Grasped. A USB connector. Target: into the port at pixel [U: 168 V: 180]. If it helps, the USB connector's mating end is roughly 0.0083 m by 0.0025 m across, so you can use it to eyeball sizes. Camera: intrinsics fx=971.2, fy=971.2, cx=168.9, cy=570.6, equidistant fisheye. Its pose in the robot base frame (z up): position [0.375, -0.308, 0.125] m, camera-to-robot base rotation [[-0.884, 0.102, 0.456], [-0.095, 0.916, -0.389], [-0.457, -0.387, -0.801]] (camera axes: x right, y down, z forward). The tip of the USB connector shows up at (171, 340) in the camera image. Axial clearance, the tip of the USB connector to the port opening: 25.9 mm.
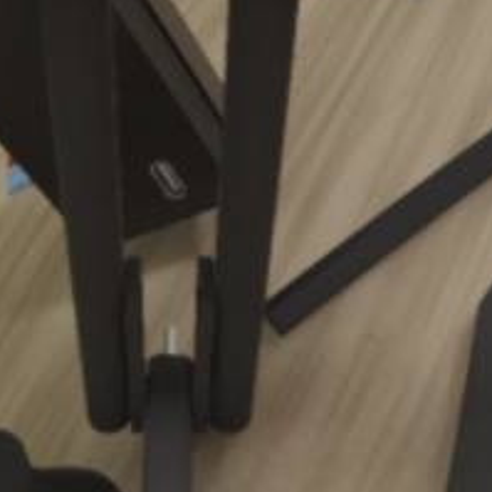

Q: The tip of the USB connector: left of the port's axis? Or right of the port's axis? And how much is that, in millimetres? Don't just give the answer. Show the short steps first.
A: Leading end at (171, 340), port at (168, 180)
Gap along the axis ≈ 25.9 mm
Pushed straight in, it lands at (171, 236)
Its miss has a component of 2.6 px right
Scale that way ≈ 5.47 px/mm
Offset = 2.6 / 5.47 = 0.5 mm
Answer: Right, 0.5 mm

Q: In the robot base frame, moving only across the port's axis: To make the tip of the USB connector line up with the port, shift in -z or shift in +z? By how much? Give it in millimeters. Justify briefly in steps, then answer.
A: Move right ≈ -0.5 mm, along [-0.88, -0.10, -0.46]
Move away from the camera ≈ -14.3 mm, along [0.45, 0.05, -0.89]
z: -0.5 × -0.46 + -14.3 × -0.89 = 13.0 mm
Answer: +z, 13.0 mm

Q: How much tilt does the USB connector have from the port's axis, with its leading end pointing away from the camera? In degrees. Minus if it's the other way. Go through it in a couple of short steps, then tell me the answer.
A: If it were straight, the USB connector would be seen about 51° from end-on
It's seen about 51° from end-on
Its rear end leans 51 - 51 = 0°
Answer: 0

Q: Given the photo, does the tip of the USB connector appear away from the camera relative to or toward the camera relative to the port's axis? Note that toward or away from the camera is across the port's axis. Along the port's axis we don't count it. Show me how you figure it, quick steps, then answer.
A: Leading end at (171, 340), port at (168, 180)
Gap along the axis ≈ 25.9 mm
Pushed straight in, it lands at (171, 236)
Its miss has a component of 56.1 px away from the camera
Scale that way ≈ 3.92 px/mm
Offset = 56.1 / 3.92 = 14.3 mm
Answer: Away

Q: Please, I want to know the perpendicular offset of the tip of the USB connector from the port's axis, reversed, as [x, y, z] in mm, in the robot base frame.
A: [-6.1, -0.7, 13.0]

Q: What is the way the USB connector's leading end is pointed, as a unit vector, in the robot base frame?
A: [0.08, -1.00, 0.00]

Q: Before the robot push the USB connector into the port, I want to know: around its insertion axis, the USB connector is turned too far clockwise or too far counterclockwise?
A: Too far clockwise

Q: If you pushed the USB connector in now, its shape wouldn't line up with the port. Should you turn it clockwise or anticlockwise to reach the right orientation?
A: Turn it anticlockwise.
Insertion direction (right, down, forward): [0.00, -0.90, 0.44]
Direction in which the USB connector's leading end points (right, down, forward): [0.02, -0.90, 0.43]
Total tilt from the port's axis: 2°
